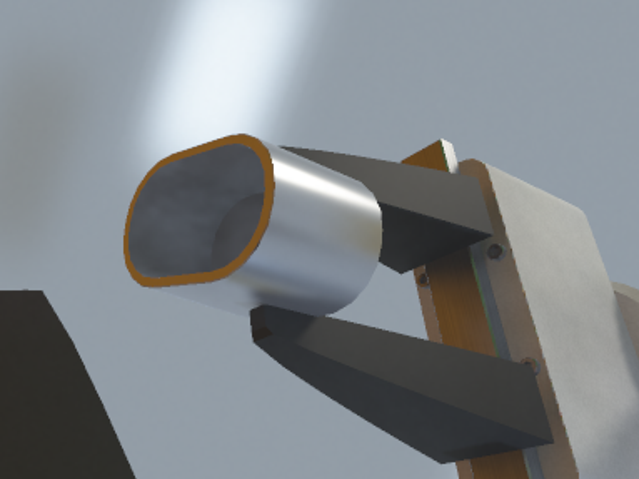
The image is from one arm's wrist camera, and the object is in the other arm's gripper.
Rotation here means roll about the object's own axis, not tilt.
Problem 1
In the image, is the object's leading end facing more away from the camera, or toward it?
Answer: Toward

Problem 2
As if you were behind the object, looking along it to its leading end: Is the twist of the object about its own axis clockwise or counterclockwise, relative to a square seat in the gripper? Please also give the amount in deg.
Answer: Counterclockwise, 17°

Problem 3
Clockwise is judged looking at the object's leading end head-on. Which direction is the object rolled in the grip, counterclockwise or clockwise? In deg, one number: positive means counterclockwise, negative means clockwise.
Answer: -17
